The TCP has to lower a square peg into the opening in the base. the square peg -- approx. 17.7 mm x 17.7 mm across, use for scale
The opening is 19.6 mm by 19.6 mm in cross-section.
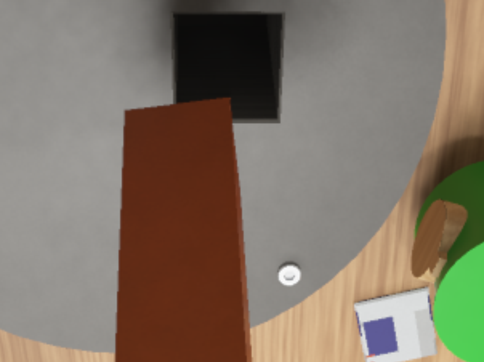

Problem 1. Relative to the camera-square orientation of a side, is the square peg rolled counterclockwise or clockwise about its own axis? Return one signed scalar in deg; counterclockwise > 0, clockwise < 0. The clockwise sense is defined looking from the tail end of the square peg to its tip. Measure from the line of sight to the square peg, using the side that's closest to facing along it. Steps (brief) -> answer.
Across its tip, its midline runs from (139, 153) to (228, 142)
Square to the camera, that would run from (139, 148) to (229, 147)
So it's rolled about 7° counterclockwise
=> +7
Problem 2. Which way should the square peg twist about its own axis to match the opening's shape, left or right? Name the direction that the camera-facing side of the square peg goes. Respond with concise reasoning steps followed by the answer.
Across its tip, its midline runs from (139, 153) to (228, 142)
Matched to the opening, that would run from (139, 148) to (229, 147)
So it's rolled about 7° left
=> right
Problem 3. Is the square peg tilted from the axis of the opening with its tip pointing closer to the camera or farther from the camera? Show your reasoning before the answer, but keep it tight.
Tip at (184, 147)
50 mm back along its center line: (187, 338)
If it were straight, that would be at (183, 311)
The difference has a component of 28.2 px farther from the camera
At about 5.83 px/mm, that's 28.2 / 5.83 = 4.8 mm
Its tail end leans asin(4.8 / 50) = 6° that way, so its tip points closer to the camera
=> closer
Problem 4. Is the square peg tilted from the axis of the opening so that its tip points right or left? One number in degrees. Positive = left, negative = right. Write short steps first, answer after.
Tip at (184, 147)
50 mm back along its center line: (187, 338)
If it were straight, that would be at (183, 311)
The difference has a component of 3.6 px right
At about 6.9 px/mm, that's 3.6 / 6.9 = 0.5 mm
Its tail end leans asin(0.5 / 50) = 1° that way, so its tip points left
=> +1
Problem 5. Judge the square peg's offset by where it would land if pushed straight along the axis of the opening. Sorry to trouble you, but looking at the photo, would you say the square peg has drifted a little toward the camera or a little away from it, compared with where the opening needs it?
away
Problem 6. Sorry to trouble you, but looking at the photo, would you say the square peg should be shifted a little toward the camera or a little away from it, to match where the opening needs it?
toward
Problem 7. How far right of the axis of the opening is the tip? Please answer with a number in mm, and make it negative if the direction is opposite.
-8.1
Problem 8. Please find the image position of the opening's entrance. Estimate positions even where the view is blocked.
(227, 69)
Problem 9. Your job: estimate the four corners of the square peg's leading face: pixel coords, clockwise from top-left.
(131, 111), (223, 100), (233, 182), (147, 192)
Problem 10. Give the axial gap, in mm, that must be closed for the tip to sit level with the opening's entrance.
24.4 mm
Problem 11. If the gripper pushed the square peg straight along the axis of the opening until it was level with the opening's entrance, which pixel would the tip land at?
(184, 86)
